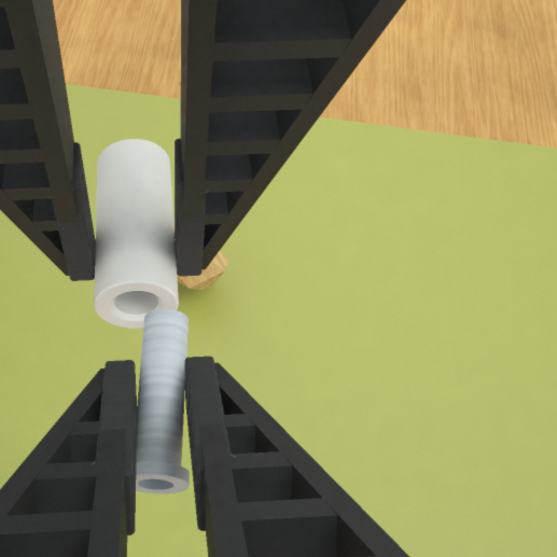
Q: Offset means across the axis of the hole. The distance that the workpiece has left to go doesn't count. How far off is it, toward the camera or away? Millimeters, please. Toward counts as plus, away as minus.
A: +10 mm
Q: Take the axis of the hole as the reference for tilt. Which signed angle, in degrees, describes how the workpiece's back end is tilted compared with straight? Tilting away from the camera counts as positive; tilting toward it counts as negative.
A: +6.1°
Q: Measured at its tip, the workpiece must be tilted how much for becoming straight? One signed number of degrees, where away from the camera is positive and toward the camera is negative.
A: +6.1°
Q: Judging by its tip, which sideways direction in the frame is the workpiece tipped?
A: Right
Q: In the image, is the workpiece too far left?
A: No
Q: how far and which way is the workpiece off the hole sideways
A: 6 mm right
